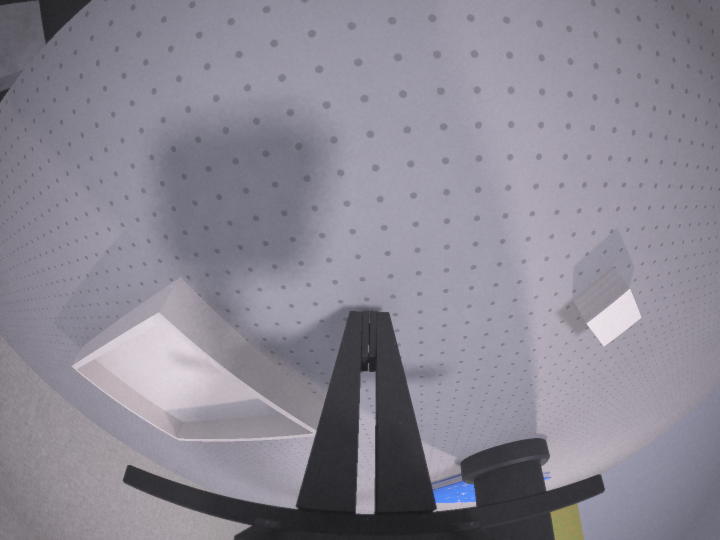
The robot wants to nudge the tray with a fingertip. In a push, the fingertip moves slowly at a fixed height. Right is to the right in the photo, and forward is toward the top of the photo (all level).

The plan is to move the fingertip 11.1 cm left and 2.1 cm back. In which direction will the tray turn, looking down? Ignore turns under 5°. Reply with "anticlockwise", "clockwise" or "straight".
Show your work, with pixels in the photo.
The push goes from [369, 319] to [141, 333].
In the photo, it goes mostly left.
The center of mass is at [178, 385].
The push's line passes above the center of mass.
Pushing left, above the center of mass, turns it counterclockwise.
Answer: anticlockwise

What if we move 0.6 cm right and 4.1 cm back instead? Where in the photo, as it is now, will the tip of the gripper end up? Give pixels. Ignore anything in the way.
[381, 379]
